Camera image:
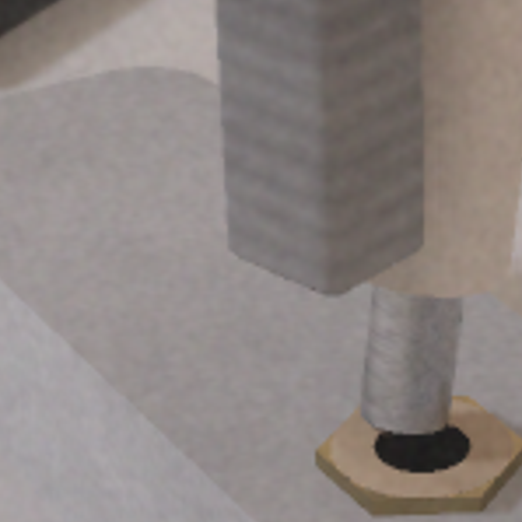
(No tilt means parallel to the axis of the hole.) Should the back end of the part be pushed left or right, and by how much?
Left, 6°

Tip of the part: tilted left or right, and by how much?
Left by 6°

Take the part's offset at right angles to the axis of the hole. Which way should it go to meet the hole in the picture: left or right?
Right

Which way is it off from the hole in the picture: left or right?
Left

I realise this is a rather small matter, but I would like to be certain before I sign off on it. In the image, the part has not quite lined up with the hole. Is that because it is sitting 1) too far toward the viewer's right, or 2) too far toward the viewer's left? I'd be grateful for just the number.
2

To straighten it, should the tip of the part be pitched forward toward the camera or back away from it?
The tip should be pitched back away from the camera.

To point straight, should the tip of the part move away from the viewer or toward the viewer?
away

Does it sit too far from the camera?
Yes.
